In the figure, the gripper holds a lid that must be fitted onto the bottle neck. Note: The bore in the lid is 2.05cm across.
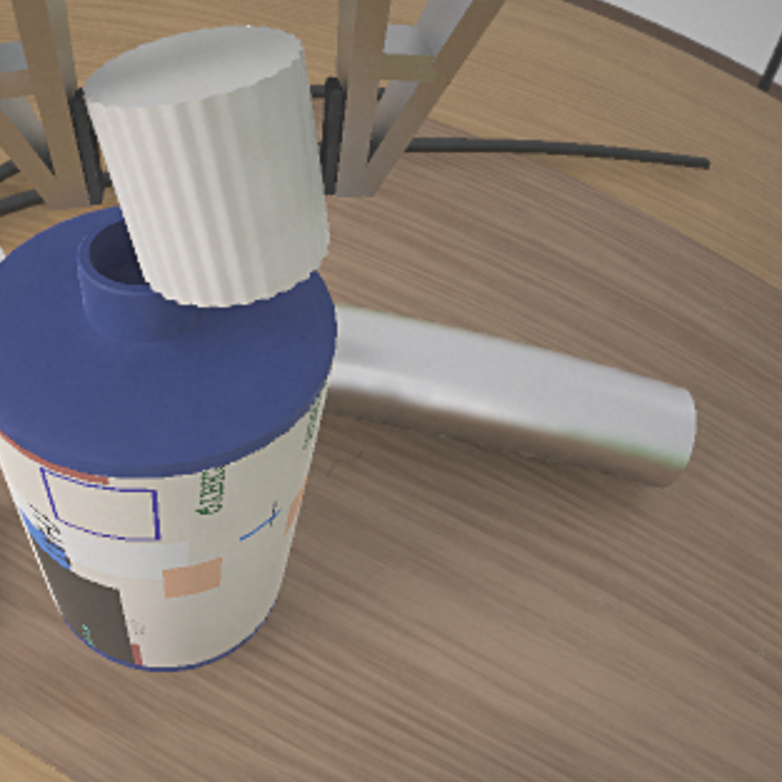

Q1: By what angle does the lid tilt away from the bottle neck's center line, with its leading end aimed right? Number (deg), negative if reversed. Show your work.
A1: Leading end at (235, 248)
20 mm back along its center line: (203, 113)
If it were straight, that would be at (242, 117)
The difference has a component of 37.7 px left
At about 8.75 px/mm, that's 37.7 / 8.75 = 4.3 mm
Its top leans asin(4.3 / 20) = 12° that way, so its leading end points right
Answer: +12
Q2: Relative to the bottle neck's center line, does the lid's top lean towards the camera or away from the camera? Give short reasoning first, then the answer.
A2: If it were straight, the lid would be seen about 51° from end-on
It's seen about 57° from end-on
Its top leans 57 - 51 = 6° away from the camera, so its leading end points towards the camera
Answer: Away
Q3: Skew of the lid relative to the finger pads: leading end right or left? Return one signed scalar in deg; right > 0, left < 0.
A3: +9
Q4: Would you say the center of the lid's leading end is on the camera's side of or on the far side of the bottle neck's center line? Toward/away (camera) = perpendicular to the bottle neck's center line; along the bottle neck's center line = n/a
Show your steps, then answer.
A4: Leading end at (235, 248), bottle neck at (144, 248)
Gap along the axis ≈ 5.4 mm
Pushed straight on, it lands at (233, 278)
Its miss has a component of 30.5 px towards the camera
Scale that way ≈ 4.52 px/mm
Offset = 30.5 / 4.52 = 6.7 mm
Answer: Camera's side
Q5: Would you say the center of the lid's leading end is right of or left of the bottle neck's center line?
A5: Right
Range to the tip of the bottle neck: 10.9 cm
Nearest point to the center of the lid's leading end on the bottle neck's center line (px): (142, 218)
